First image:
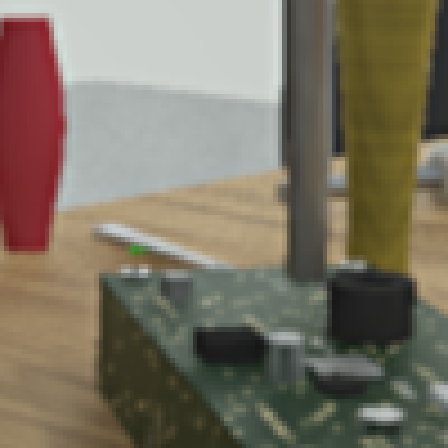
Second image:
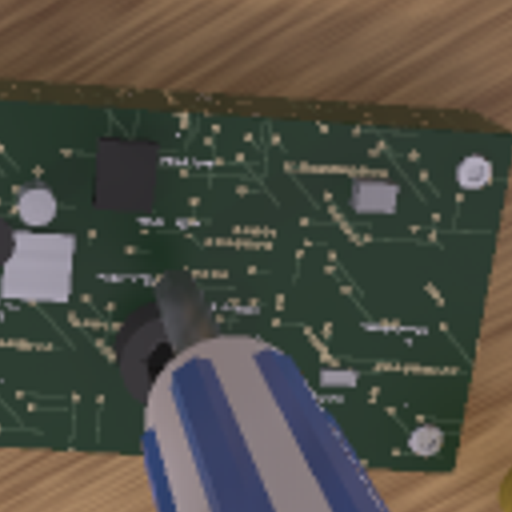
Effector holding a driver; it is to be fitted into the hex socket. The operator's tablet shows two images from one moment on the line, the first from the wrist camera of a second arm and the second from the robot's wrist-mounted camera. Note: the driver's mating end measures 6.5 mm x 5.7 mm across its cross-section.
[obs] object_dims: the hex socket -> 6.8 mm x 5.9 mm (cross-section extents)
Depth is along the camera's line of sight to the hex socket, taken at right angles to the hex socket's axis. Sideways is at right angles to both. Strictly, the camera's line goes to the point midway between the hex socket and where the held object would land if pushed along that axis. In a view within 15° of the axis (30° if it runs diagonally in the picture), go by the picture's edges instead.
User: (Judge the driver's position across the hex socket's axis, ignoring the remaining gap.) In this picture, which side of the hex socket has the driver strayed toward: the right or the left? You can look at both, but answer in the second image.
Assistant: It has strayed toward the right.
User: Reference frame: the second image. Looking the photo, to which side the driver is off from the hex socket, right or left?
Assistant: Right
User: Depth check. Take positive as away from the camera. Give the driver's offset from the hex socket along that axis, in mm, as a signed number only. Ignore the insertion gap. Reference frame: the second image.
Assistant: -10
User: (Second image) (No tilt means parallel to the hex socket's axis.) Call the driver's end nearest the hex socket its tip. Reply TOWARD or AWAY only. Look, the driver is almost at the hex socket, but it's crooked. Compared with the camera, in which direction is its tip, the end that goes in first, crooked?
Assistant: AWAY
